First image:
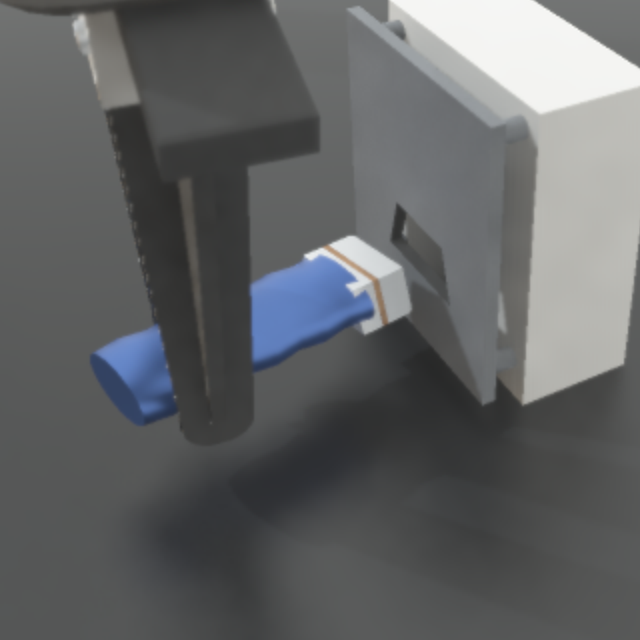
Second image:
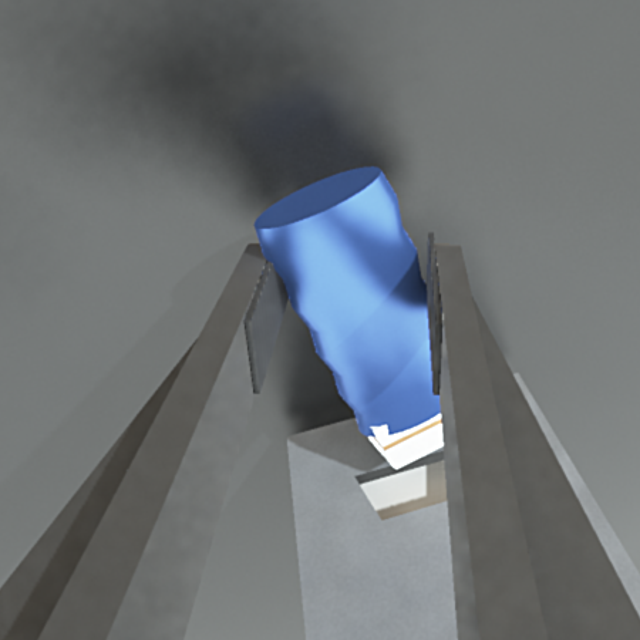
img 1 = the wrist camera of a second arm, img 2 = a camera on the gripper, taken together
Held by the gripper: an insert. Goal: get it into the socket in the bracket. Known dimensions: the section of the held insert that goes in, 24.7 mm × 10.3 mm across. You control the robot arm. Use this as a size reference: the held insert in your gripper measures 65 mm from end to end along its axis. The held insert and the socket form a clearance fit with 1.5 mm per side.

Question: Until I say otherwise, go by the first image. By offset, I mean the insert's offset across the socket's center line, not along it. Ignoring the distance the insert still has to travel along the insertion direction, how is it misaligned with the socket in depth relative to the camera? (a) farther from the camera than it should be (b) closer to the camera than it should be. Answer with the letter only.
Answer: a
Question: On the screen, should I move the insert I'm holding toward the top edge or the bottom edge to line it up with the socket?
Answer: top
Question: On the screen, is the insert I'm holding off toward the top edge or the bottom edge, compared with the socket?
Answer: bottom
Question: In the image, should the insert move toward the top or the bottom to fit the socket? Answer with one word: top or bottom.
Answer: top
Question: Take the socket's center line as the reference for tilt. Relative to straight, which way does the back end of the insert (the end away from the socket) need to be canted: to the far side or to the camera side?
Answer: Far side
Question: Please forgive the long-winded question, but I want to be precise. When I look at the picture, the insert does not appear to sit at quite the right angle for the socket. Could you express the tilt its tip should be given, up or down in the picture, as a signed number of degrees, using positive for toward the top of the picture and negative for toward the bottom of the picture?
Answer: -6°
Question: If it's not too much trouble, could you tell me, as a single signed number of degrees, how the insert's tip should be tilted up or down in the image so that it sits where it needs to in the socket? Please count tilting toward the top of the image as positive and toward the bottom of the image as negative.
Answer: -6°
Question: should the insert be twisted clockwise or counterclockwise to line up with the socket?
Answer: clockwise
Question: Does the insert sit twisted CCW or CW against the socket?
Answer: It sits twisted 4° CCW.
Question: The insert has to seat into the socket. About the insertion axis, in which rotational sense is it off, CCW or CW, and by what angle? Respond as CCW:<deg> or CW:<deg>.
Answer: CCW:4
